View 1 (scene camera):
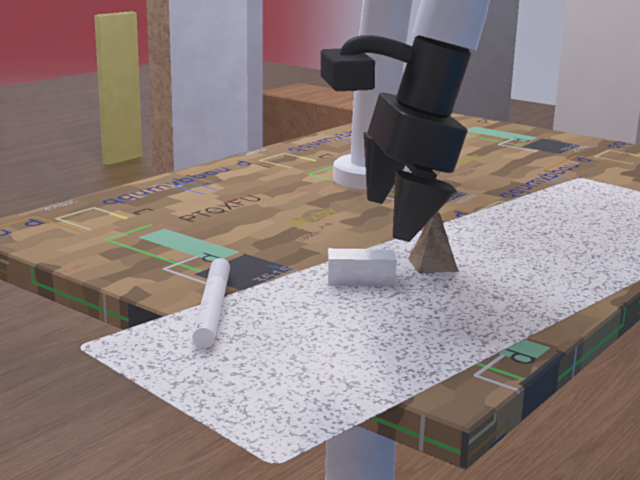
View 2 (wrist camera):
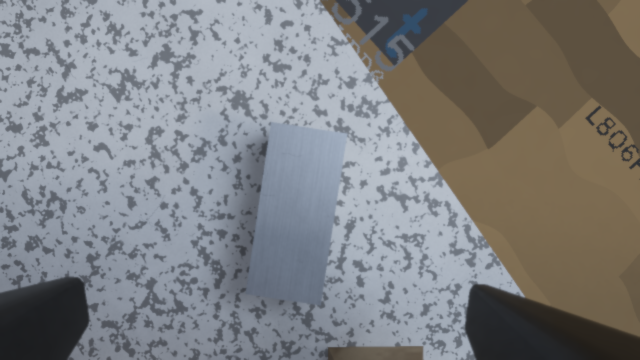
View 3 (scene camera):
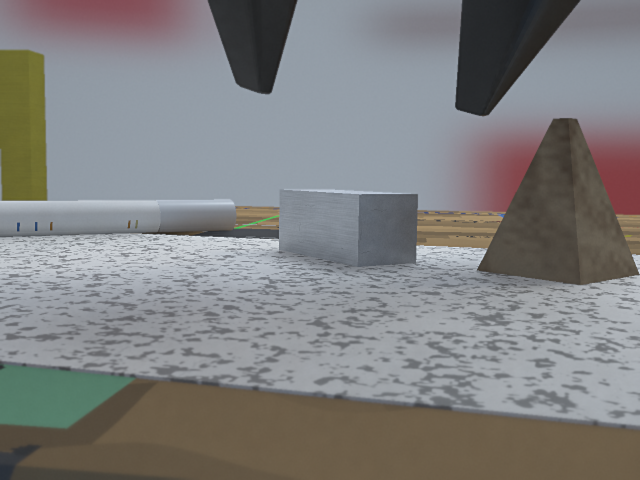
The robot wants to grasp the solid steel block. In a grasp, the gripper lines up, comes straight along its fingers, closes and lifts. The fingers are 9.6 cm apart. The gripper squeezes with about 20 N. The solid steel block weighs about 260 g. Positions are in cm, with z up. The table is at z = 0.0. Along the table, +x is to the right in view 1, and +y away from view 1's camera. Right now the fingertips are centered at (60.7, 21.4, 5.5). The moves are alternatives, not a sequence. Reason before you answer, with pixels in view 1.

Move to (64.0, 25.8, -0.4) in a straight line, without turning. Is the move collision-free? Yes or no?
Path of the gripper's tip: (387, 219) to (417, 267)
Height above the table: 5.5 cm to -0.4 cm
After 7.5 cm, a finger hits the table at (436, 285).
Answer: No

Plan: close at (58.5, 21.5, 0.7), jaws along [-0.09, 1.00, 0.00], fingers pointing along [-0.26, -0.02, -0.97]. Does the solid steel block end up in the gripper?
Open fingertips: (351, 252) and (366, 293)
Their height above the table: 0.7 cm
Way in: clear.
The fingers overlap it by 1.9 cm from their tips.
Width at the pads: 2.4 cm
Once gripped, the pads press on it head-on.
Weight: about 260 g
Center of mass: (361, 267)
The pads can hold that.
Answer: Yes.

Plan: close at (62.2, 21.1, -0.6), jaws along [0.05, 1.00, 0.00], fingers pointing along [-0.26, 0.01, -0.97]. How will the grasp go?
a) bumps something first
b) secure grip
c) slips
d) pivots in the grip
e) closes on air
Open fingertips: (404, 312) and (400, 269)
Their height above the table: -0.6 cm
Way in: a finger hits the pyramid at (428, 218).
Answer: a

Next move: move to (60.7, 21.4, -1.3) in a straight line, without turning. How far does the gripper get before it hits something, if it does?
Path of the gripper's tip: (387, 219) to (383, 295)
Height above the table: 5.5 cm to -1.3 cm
After 5.5 cm, a finger hits the table at (404, 304).
Answer: About 5.5 cm

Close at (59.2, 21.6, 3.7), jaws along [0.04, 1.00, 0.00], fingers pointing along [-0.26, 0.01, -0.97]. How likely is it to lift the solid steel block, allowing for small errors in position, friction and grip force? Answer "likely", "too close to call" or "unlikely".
Open fingertips: (368, 259) and (367, 221)
Their height above the table: 3.7 cm
Way in: clear.
Between the pads: nothing. They close 1.1 cm short of it.
Answer: unlikely
